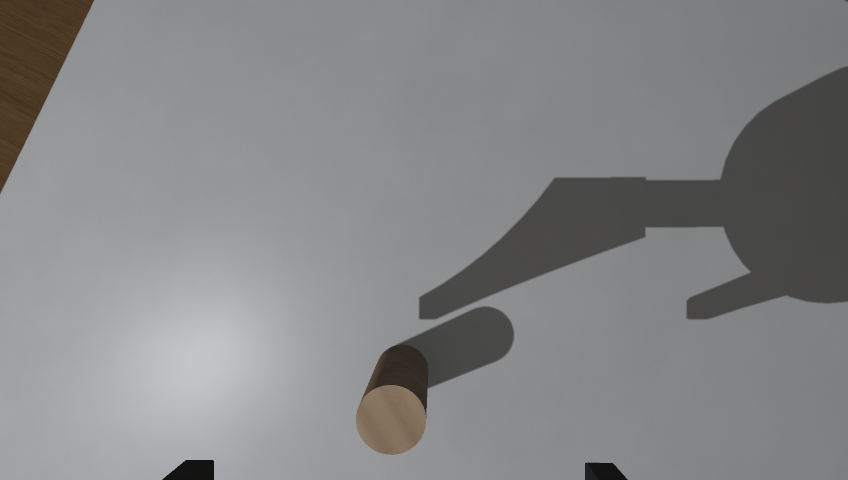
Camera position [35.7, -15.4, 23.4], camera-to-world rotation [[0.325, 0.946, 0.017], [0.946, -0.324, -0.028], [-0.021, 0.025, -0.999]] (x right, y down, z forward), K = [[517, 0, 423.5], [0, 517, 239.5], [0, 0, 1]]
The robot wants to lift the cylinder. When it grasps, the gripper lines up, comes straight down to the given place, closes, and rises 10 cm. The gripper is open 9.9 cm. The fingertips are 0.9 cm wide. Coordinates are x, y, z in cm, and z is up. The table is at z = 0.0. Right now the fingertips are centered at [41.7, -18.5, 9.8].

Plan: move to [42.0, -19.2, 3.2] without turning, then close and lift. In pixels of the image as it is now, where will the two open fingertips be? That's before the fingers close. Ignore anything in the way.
[272, 405] and [522, 406]

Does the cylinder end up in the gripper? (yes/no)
yes

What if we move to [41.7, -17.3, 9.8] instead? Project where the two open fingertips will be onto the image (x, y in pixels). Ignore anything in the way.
[256, 459] and [628, 461]

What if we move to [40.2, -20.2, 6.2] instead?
[199, 398] and [492, 399]
